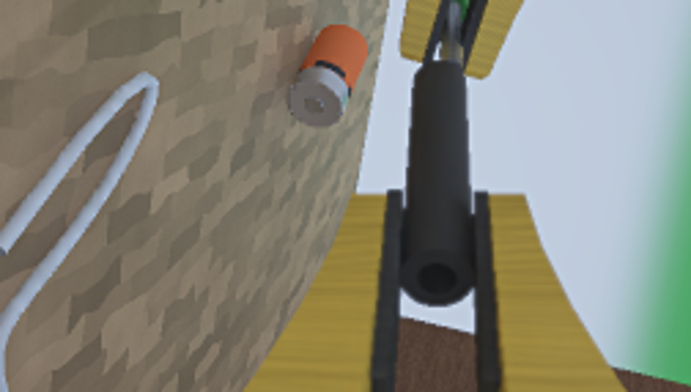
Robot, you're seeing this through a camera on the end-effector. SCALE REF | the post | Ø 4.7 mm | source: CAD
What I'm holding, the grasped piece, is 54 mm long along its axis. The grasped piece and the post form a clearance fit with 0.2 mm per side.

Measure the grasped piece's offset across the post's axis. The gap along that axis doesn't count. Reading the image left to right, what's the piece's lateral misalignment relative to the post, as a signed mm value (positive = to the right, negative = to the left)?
-2.1 mm
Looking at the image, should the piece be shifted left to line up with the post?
No
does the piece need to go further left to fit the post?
no
